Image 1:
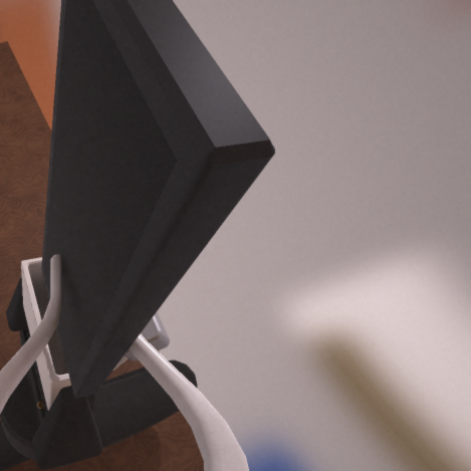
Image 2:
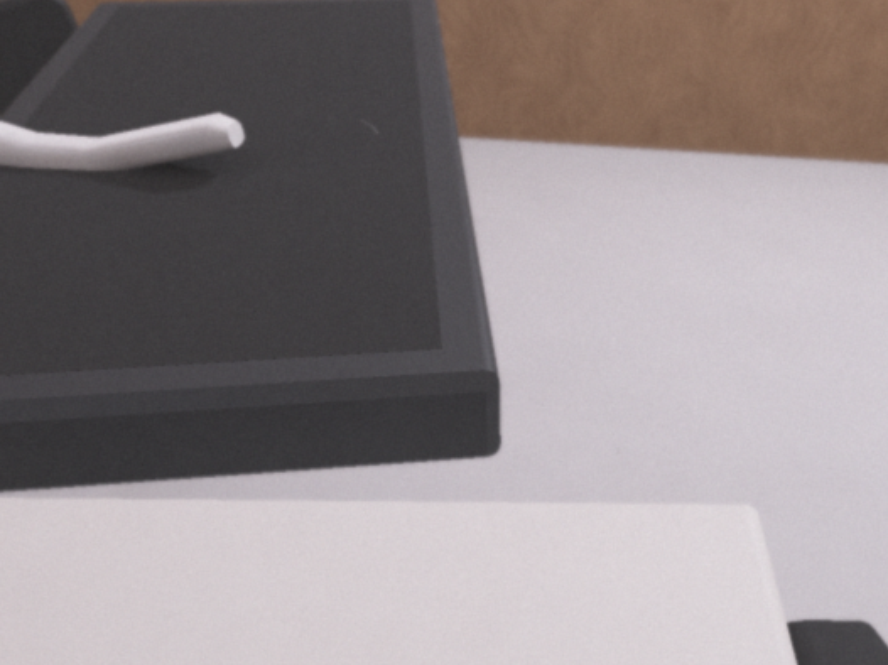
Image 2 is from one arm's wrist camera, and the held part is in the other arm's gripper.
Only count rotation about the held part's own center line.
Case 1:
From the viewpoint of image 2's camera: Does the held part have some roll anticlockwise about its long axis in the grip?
no
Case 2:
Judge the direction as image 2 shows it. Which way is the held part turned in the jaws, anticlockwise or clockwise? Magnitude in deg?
clockwise, 13.4°
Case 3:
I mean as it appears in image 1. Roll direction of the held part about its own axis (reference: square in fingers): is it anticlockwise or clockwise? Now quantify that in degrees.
anticlockwise, 13.4°
